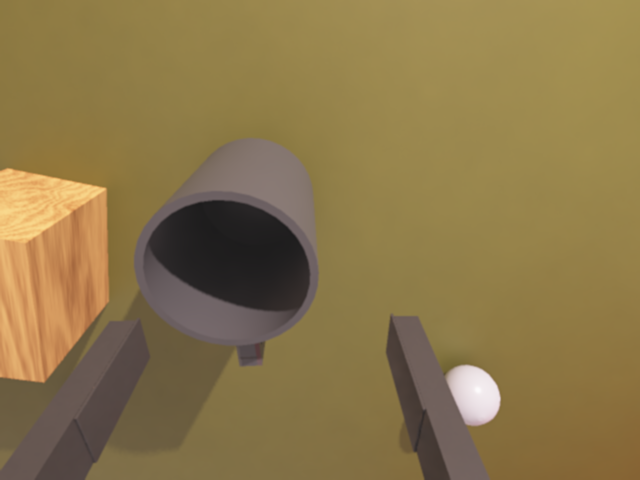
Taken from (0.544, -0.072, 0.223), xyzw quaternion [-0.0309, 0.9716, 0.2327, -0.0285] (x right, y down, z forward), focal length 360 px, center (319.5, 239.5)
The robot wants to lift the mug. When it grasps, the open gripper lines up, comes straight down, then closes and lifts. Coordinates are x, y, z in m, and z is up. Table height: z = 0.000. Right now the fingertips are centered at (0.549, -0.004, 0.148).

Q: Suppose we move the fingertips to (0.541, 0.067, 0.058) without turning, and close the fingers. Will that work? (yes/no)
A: yes

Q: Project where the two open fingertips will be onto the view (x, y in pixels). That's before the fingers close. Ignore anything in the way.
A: (238, 325) and (350, 323)

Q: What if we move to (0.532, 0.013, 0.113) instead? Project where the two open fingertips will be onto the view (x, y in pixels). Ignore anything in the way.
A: (235, 310) and (406, 307)

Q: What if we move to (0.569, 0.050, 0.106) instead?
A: (153, 365) and (304, 362)
